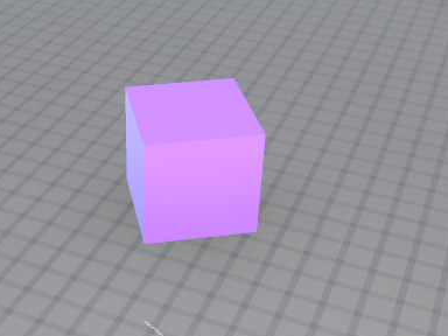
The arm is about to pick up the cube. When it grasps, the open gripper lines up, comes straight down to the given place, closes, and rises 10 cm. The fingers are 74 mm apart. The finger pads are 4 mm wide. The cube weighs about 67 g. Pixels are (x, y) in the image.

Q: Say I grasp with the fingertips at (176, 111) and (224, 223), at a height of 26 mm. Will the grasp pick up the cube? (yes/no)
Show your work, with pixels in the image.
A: Way in: clear.
The fingers overlap it by 16 mm from their tips.
Width at the pads: 41 mm
Once gripped, the pads press on it head-on.
Weight: about 67 g
Center of mass: (190, 158), 1 mm horizontally from the middle of where it's gripped
The pads can hold that.
Answer: yes
